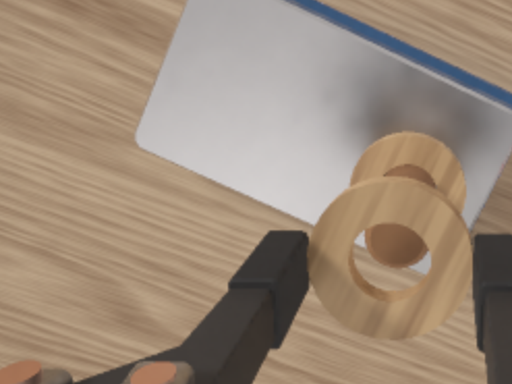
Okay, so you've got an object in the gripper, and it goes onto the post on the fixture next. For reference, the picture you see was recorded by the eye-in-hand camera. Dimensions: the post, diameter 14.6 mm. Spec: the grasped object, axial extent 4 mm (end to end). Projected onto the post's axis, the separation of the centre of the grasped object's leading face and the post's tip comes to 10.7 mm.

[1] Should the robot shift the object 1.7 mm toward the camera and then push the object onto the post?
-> No. That move goes the wrong way. Swing the object's tail end 2 degrees right, pivoting on its leading end. Move the object 1.7 mm away from the camera. Then slide it straight on.
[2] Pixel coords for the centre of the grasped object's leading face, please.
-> (392,253)
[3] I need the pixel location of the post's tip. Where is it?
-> (397,239)
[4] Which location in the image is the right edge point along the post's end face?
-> (423,245)
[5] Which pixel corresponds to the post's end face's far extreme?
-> (392,264)
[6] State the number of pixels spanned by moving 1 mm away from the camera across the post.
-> 4.4
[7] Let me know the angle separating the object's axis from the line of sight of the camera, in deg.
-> 24 degrees
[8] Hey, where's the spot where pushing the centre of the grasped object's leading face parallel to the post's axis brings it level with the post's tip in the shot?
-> (397,231)
